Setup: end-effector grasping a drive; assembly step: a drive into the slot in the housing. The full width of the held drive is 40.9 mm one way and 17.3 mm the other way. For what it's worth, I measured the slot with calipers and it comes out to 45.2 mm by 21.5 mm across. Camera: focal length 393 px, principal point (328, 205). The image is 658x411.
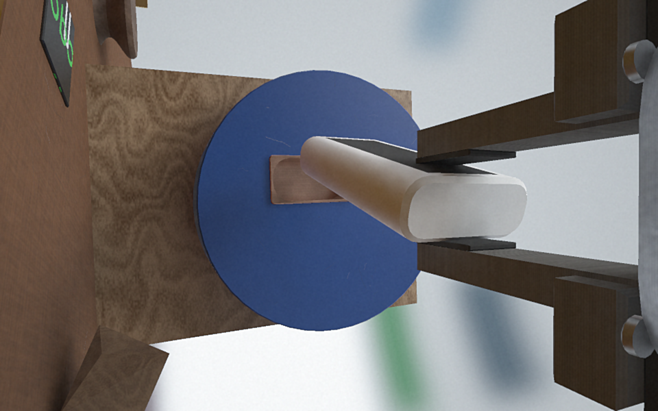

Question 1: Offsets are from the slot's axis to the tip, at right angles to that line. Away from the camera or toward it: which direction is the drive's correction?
Toward the camera.
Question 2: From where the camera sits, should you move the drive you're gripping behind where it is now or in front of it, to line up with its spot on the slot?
In front
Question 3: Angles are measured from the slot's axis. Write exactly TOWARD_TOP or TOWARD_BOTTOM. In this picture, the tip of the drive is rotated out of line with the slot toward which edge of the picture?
TOWARD_TOP
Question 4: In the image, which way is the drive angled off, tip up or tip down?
Tip up
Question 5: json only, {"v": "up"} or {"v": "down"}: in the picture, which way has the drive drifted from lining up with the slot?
{"v": "up"}
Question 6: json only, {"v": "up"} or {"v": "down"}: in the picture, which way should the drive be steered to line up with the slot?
{"v": "down"}
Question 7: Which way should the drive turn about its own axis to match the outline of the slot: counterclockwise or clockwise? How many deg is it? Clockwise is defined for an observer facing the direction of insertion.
counterclockwise, 1.7°
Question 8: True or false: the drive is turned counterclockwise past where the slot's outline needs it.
False
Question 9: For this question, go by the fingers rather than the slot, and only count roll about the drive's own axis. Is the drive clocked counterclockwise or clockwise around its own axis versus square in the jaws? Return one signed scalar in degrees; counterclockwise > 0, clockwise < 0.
+0.1
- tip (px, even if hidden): (343, 157)
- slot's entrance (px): (316, 179)
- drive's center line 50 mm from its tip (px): (405, 183)
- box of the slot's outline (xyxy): [273, 158, 355, 200]
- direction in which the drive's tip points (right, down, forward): [-0.37, -0.28, 0.89]
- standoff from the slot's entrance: 32 mm
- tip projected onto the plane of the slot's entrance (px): (318, 163)
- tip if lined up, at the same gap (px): (340, 175)
